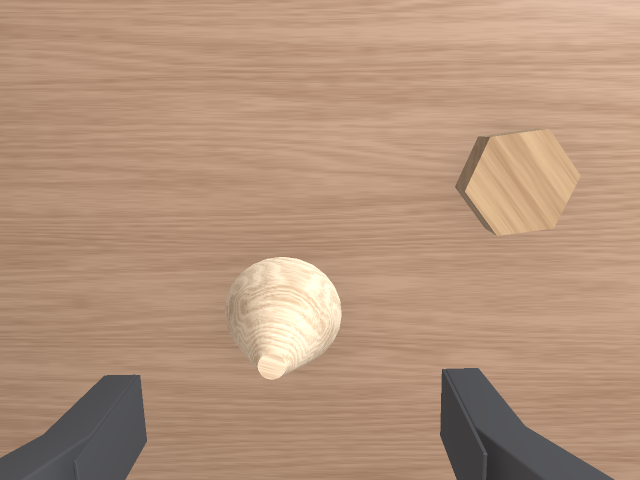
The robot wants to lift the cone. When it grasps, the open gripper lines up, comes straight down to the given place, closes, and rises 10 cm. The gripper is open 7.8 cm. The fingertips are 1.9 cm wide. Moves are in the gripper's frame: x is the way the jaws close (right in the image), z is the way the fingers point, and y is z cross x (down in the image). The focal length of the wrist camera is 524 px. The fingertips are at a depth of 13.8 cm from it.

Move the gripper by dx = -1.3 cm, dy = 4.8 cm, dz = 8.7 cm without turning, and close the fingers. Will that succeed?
No

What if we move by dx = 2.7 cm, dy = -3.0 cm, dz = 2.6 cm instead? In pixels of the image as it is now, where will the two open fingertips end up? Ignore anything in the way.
(254, 269) and (516, 263)

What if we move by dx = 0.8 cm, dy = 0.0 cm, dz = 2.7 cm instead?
(197, 362) and (446, 357)

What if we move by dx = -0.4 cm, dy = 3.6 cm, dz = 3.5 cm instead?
(175, 449) and (403, 445)

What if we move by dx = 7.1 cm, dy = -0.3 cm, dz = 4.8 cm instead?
(391, 325) and (615, 321)

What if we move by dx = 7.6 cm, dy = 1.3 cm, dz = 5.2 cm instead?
(404, 363) and (620, 358)

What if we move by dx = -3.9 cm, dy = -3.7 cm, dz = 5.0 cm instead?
(69, 235) and (297, 230)
